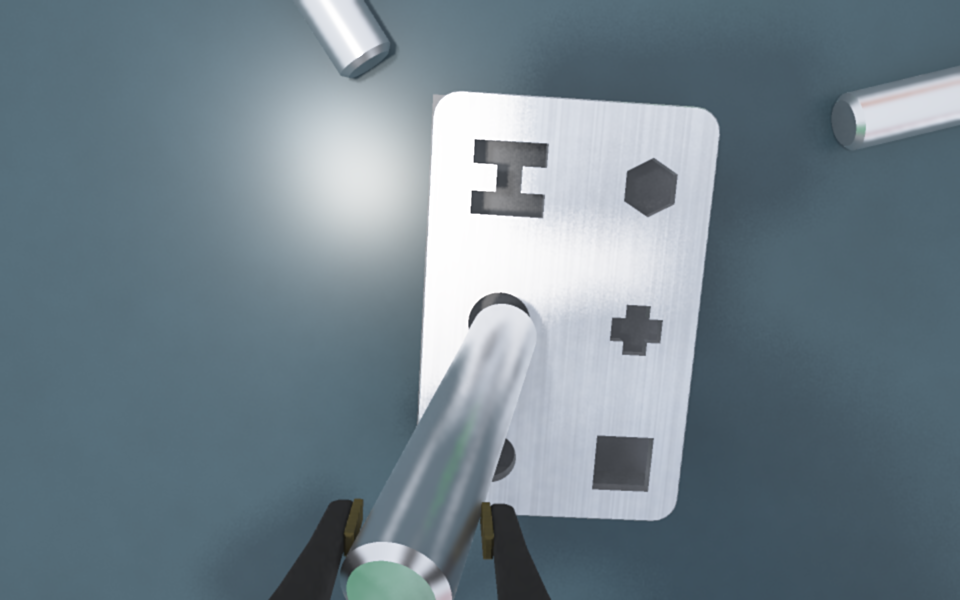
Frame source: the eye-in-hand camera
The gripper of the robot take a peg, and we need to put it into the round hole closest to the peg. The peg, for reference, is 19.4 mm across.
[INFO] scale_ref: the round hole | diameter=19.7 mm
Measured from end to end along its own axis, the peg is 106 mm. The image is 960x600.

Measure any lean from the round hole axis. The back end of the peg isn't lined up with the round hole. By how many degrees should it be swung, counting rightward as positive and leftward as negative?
+14°
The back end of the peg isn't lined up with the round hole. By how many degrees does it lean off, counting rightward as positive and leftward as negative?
-14°
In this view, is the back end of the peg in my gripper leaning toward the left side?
Yes
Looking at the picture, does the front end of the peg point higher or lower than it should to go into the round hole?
higher
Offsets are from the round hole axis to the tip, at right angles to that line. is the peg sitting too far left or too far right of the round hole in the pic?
too far right
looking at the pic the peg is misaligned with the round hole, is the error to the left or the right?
to the right
